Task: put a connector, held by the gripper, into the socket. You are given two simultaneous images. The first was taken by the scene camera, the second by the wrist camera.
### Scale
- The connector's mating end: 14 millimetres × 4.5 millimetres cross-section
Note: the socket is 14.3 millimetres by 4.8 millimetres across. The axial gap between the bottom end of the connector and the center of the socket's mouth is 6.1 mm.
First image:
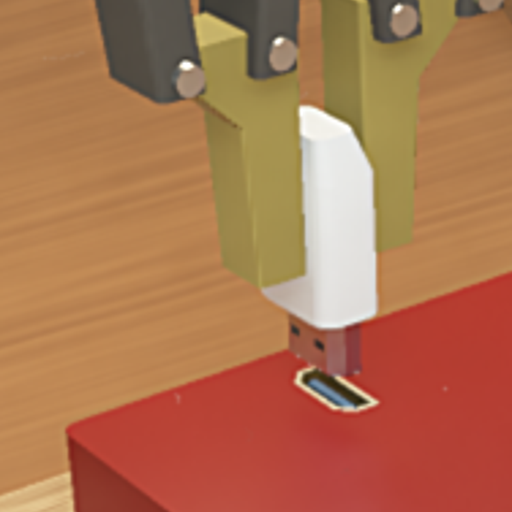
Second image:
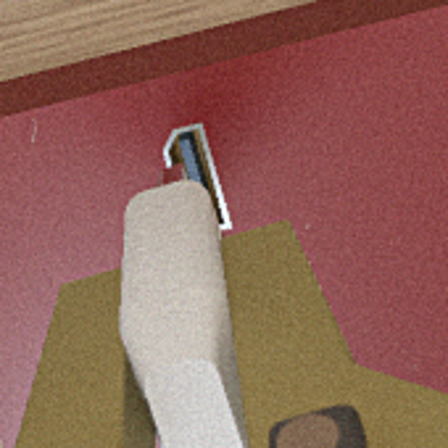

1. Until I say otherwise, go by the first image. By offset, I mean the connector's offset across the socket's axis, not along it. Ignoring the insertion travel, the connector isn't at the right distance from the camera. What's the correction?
Move it farther from the camera.
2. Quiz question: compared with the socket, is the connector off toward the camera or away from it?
Toward it
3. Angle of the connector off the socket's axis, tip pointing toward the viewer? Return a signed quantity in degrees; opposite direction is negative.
1
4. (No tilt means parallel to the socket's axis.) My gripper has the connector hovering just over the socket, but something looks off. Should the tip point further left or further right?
Further right.
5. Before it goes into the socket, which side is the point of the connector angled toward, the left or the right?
It's angled toward the left.
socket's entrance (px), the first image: [331, 389]
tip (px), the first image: [321, 359]
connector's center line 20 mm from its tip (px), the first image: [316, 234]
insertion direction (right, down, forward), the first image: [0.09, 0.91, 0.40]
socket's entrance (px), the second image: [194, 180]
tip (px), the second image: [181, 215]
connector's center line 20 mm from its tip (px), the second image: [187, 307]
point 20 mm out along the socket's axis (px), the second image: [196, 262]
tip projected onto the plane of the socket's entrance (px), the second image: [181, 192]
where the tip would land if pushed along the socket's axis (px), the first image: [323, 397]
